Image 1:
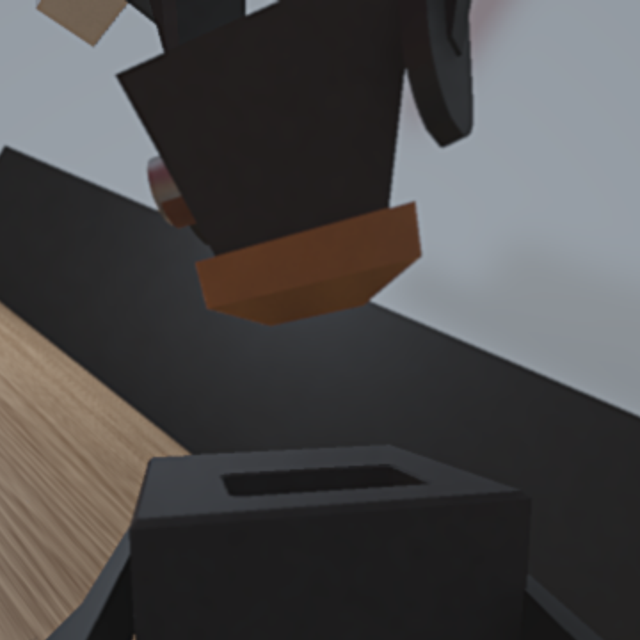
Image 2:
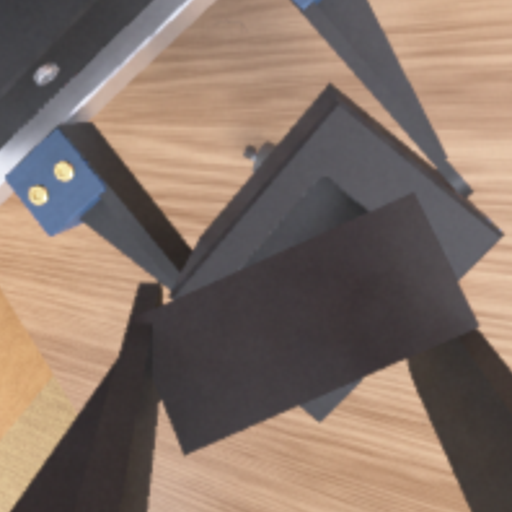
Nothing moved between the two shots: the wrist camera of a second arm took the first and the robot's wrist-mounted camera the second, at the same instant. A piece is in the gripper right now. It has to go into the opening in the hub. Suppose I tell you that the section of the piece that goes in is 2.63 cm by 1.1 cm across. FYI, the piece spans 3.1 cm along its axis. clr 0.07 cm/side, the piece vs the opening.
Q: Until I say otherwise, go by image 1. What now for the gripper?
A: Swing the piece's rear end 11° right and 12° farther from the camera, pivoting on its leading end. Twist it 25° counterclockwise, as seen from its rear end. Shift the piece 2 mm farther from the camera. Then push it straight in.
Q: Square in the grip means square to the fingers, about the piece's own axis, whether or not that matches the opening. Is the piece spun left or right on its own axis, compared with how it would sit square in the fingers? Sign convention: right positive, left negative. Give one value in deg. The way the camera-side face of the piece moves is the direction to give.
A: 24
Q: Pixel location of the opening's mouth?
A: [321, 478]
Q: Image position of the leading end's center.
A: [317, 313]
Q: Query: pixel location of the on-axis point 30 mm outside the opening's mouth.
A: [321, 262]
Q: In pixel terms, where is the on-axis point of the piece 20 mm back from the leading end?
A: [285, 146]
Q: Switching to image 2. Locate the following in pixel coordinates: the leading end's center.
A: [290, 290]
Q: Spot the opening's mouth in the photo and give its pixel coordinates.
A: [299, 255]
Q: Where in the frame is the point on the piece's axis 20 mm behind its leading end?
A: [295, 309]
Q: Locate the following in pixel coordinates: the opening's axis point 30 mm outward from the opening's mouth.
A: [296, 326]
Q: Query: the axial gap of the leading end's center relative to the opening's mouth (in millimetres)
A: 23
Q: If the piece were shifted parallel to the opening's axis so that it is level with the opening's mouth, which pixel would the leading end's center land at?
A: [293, 242]
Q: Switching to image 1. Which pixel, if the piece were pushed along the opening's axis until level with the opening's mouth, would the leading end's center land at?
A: [318, 482]
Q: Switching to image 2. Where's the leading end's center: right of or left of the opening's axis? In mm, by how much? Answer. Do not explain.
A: 1 mm left
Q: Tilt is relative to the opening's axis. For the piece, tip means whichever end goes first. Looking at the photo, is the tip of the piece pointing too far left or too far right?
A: It's pointing too far left.
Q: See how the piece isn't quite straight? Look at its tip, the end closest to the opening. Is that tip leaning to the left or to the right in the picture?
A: Left
